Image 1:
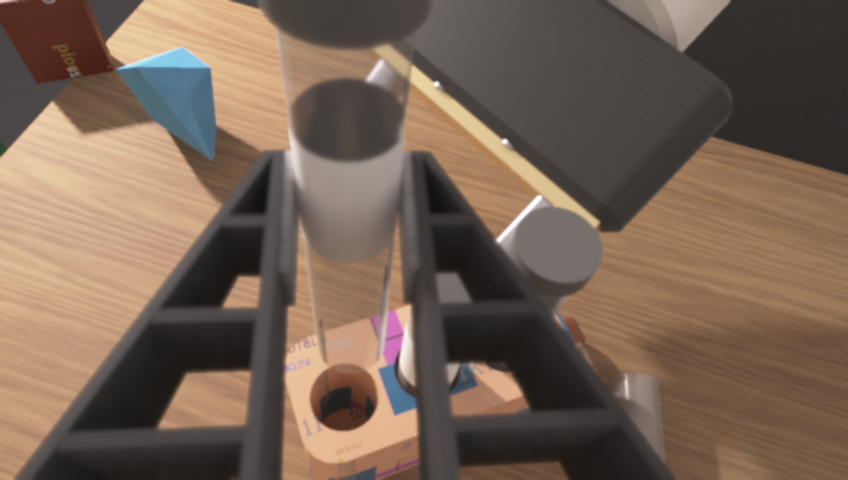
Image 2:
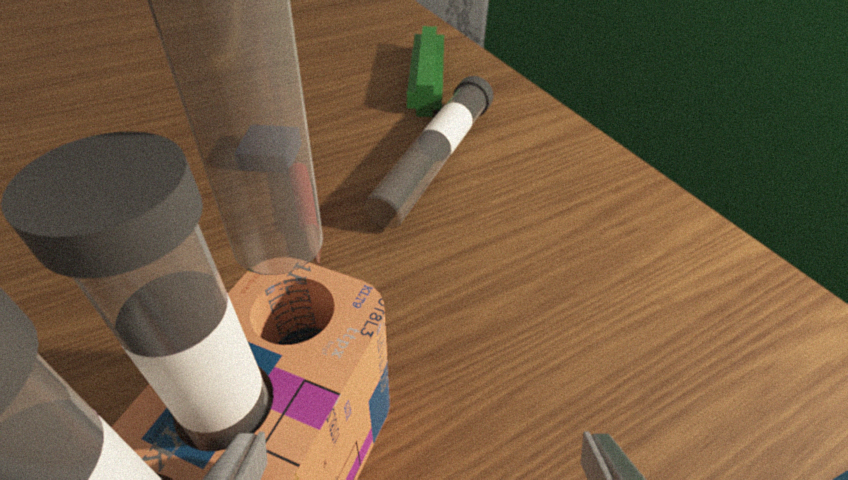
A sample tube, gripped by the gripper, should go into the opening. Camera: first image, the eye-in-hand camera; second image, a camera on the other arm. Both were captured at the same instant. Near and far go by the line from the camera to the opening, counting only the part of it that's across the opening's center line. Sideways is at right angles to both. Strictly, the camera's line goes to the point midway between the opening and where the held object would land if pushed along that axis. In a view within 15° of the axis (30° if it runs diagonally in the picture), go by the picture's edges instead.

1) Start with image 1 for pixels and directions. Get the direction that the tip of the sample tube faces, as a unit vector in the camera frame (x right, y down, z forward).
[-0.09, 0.56, 0.82]
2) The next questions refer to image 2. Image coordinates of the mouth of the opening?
[292, 309]
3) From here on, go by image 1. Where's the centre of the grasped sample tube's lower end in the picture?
[351, 343]
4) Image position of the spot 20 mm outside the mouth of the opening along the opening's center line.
[343, 376]
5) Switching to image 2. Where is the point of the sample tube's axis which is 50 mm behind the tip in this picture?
[226, 24]
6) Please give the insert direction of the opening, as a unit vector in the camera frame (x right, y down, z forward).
[-0.02, 0.70, 0.71]
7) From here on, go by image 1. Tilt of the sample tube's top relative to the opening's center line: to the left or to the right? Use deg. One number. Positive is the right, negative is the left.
0
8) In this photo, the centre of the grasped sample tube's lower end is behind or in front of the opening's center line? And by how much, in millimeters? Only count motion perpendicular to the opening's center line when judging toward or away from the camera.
behind, 6 mm
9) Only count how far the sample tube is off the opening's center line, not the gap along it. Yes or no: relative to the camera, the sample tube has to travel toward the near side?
Yes
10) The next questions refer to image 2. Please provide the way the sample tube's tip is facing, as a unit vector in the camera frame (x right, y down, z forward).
[-0.05, 0.68, 0.73]
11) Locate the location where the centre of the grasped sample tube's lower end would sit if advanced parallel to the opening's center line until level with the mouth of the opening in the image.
[300, 326]
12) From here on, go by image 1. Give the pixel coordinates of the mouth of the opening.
[344, 396]
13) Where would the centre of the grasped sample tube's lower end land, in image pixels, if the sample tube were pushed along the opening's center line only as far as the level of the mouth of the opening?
[351, 378]
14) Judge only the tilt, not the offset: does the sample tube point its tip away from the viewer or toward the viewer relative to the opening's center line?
toward
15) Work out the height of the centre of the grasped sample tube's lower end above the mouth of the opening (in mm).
32 mm
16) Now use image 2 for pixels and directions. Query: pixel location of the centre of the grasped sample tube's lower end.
[278, 244]
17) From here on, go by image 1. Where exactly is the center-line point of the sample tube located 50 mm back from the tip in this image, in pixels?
[349, 252]
